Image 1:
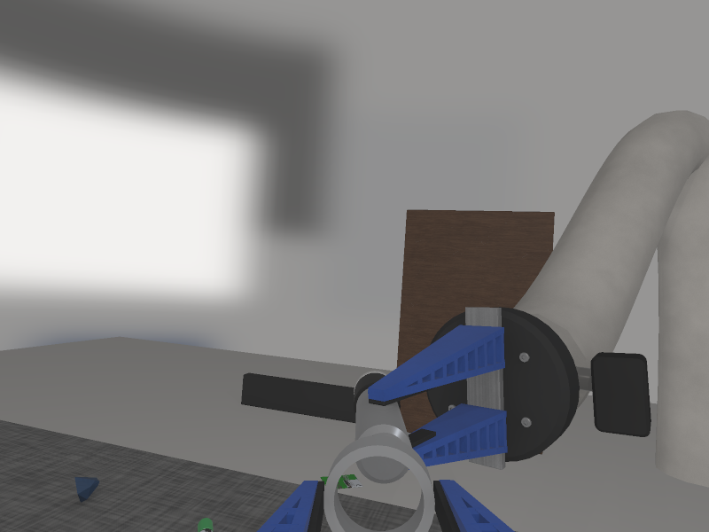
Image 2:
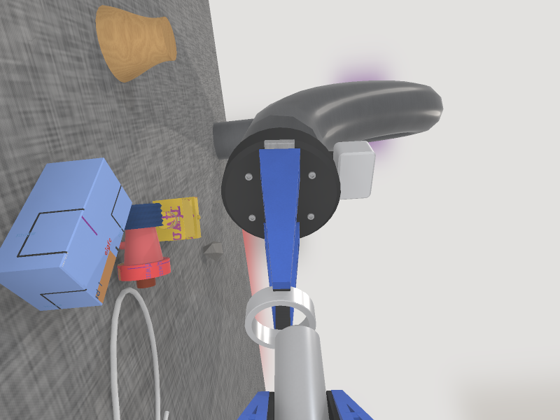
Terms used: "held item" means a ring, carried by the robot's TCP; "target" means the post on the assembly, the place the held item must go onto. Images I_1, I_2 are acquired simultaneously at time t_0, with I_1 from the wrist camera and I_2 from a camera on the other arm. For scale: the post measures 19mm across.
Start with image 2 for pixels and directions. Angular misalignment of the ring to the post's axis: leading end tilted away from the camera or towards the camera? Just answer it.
towards
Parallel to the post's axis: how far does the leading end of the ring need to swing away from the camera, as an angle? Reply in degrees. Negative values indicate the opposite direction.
3
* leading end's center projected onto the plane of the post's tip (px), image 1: (378,478)
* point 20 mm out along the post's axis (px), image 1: (387,482)
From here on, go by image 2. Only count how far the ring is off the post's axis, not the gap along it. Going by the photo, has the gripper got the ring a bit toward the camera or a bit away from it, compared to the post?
A bit away from the camera, 1.9 mm.
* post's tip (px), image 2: (297,336)
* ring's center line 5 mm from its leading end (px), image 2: (280,317)
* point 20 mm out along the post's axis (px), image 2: (295,300)
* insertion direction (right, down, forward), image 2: [0.01, 0.56, -0.83]
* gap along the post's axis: 6.7 mm
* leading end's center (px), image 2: (280,326)
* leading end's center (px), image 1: (379,487)
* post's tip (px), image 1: (384,456)
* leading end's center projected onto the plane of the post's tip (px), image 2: (280,339)
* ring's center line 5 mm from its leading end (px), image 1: (378,495)
